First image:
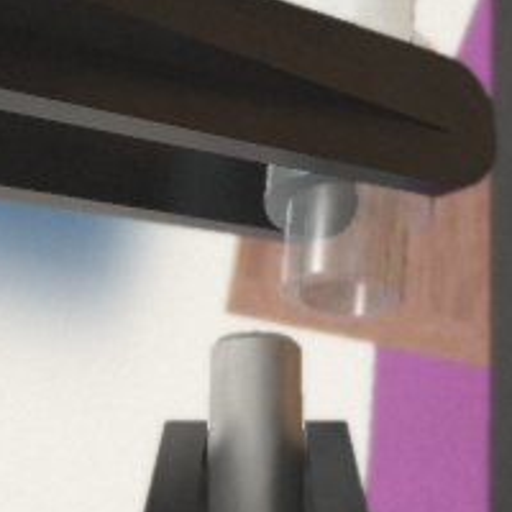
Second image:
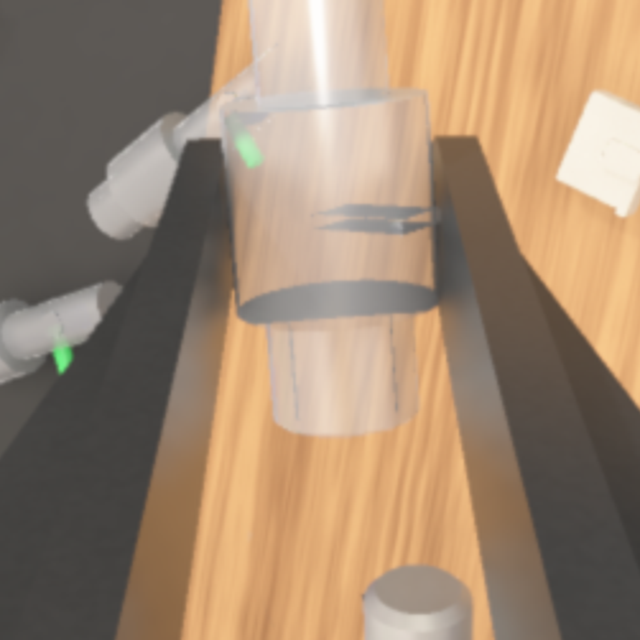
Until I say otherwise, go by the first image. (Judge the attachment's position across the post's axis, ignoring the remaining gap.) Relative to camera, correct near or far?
Near
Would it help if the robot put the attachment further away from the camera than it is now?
No
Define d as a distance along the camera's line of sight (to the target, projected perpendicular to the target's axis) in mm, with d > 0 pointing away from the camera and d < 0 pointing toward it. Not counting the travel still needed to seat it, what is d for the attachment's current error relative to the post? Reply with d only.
15.5
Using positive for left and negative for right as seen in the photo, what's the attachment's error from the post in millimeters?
-9.5 mm
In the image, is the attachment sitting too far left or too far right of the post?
Right
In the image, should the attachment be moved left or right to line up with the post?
Left
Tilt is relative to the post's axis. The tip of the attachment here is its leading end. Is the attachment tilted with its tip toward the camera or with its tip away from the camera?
It's tilted 7° with its tip toward the camera.
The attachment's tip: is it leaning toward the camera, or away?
toward
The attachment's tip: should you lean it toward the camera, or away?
away
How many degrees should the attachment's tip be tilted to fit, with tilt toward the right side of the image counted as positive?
5°
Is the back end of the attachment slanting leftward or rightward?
It slants rightward.
